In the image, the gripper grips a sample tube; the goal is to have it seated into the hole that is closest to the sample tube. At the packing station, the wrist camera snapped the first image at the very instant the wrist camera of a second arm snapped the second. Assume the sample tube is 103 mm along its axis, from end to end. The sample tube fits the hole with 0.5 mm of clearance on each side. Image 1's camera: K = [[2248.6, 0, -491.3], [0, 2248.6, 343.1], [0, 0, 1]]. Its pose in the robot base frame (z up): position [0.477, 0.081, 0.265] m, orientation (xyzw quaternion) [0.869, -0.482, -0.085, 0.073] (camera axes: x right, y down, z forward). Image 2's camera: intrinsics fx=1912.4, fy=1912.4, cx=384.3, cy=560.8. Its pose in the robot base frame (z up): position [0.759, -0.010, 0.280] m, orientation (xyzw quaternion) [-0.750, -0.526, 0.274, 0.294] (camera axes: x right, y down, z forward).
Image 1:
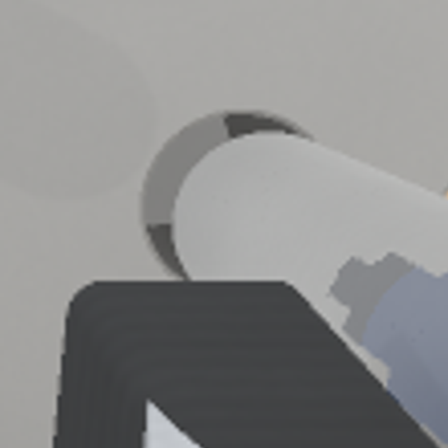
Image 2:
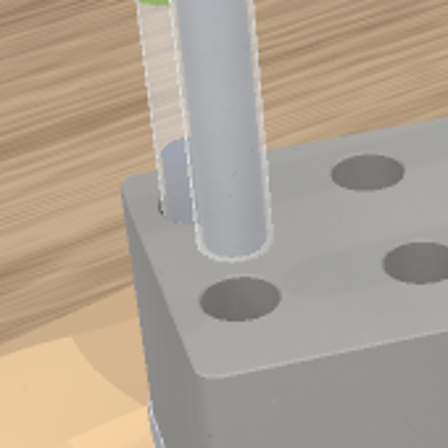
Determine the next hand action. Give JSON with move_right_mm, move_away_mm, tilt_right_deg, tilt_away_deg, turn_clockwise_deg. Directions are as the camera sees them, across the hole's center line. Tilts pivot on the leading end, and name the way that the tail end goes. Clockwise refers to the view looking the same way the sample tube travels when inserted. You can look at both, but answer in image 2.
{"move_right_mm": -0.1, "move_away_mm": 0.0, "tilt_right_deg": 0, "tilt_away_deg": 0, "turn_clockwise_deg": 0}
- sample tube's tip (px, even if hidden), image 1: (263, 220)
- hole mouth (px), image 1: (238, 205)
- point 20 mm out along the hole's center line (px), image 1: (289, 237)
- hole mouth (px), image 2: (240, 297)
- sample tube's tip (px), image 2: (235, 245)
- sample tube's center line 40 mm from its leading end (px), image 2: (214, 31)
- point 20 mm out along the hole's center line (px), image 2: (230, 199)
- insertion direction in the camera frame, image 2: [0.03, 0.75, 0.66]
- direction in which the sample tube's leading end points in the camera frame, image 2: [0.03, 0.75, 0.66]
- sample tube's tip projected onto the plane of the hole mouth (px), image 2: (240, 297)
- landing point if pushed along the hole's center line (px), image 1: (237, 204)
